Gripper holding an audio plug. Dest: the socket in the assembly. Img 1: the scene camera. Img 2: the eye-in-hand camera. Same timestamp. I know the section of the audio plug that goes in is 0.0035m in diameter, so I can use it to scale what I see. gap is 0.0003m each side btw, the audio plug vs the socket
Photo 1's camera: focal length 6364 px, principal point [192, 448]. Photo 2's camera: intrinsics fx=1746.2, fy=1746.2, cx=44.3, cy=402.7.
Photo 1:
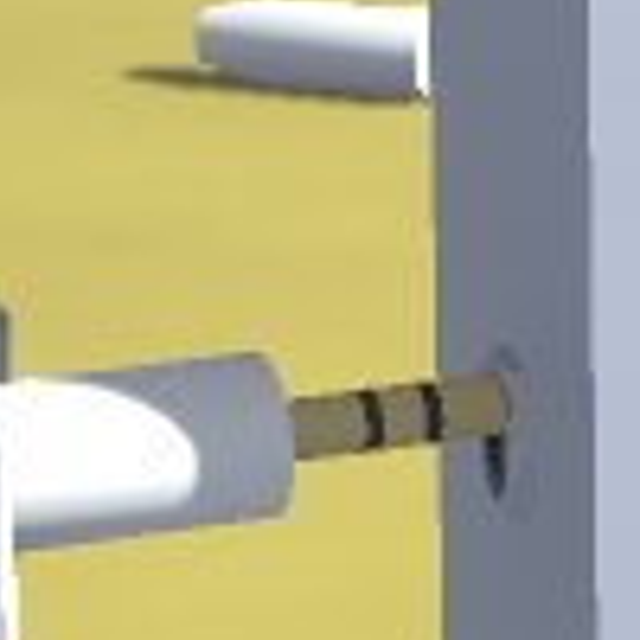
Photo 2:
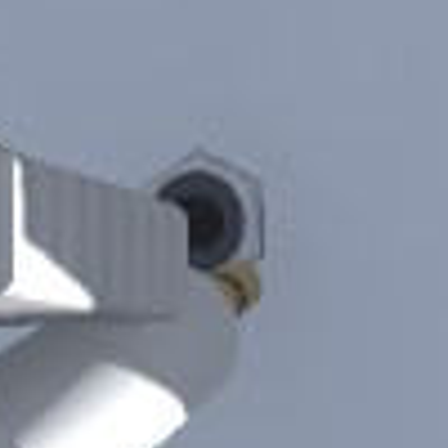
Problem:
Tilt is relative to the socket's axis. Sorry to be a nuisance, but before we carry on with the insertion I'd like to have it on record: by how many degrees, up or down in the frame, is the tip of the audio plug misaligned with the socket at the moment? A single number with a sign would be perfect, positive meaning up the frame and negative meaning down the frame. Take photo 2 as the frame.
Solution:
+10°

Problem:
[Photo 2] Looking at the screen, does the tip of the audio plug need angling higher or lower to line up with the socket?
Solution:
Lower

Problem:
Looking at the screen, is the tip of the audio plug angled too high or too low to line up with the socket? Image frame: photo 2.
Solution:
Too high

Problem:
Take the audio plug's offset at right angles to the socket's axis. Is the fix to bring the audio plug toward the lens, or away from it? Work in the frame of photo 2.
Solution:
Away from the lens, 2.9 mm.

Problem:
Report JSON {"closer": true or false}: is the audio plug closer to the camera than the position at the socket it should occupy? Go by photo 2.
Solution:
{"closer": true}

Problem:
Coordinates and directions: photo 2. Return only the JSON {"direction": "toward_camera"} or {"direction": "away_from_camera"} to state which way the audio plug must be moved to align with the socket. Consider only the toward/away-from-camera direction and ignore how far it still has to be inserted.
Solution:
{"direction": "away_from_camera"}

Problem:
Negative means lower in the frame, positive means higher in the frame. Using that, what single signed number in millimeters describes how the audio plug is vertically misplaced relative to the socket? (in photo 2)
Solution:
-4.5 mm
